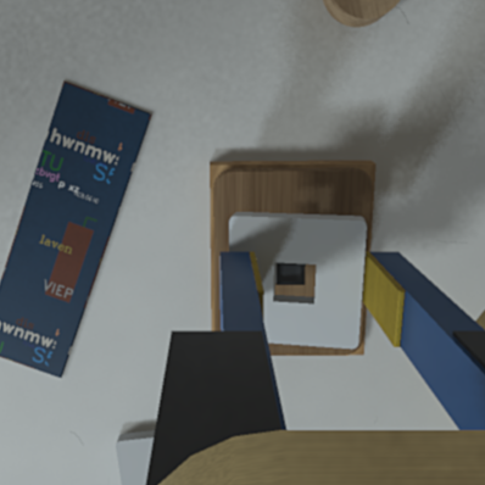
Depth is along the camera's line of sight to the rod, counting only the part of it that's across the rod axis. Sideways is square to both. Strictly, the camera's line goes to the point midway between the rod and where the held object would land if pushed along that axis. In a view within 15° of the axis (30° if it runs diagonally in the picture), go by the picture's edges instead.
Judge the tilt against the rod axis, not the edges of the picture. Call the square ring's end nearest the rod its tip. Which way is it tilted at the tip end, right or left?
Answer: right
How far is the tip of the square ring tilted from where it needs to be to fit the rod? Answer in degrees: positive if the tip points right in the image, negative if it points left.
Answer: +9°
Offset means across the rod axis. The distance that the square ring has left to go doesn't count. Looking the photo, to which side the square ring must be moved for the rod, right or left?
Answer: Left
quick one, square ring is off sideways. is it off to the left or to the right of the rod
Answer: to the right
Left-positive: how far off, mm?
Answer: -0.7 mm
